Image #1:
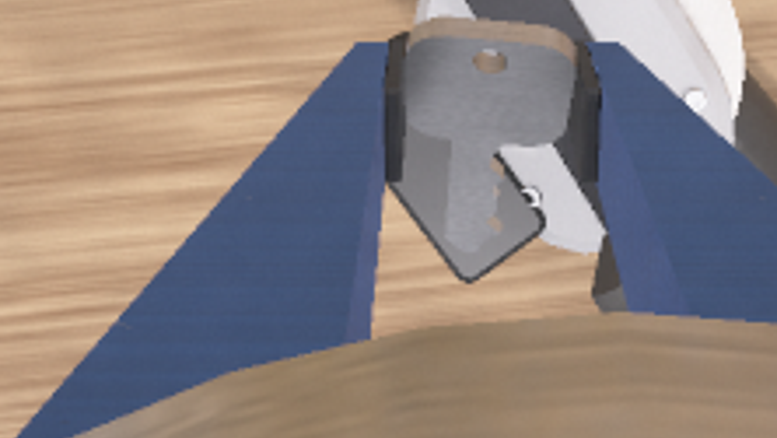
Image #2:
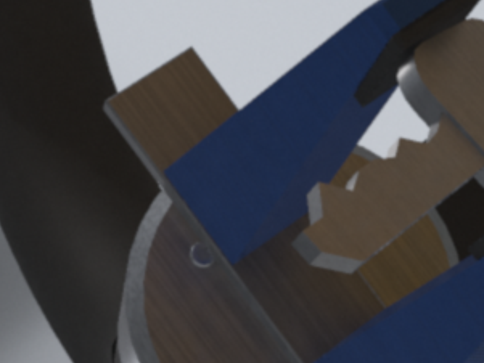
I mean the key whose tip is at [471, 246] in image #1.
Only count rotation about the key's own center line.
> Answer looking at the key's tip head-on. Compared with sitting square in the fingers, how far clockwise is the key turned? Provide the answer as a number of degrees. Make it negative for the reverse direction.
-5.5
